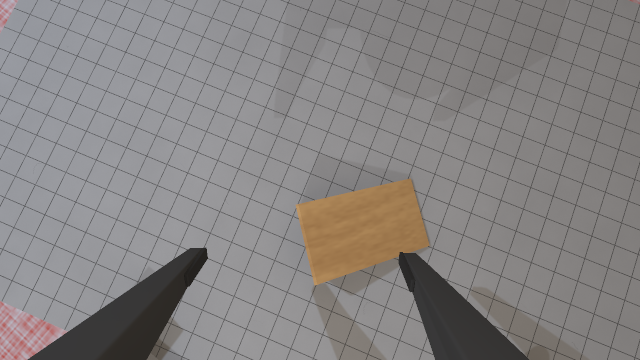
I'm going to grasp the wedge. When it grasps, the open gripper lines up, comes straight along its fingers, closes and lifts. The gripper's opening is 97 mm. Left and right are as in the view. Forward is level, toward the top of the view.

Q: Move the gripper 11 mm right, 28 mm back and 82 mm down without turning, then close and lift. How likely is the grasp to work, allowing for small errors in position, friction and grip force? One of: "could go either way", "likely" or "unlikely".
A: unlikely

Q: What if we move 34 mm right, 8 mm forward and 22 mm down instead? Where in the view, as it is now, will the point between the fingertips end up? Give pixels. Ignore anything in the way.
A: [362, 235]

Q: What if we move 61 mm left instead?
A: [183, 254]

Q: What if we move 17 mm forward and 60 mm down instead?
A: [308, 218]

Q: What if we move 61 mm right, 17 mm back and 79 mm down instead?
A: [389, 262]

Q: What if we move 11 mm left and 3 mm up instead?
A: [280, 256]

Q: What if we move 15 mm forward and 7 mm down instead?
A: [303, 223]

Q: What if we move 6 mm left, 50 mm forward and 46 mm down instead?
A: [298, 169]

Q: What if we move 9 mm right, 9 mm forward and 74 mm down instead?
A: [321, 229]
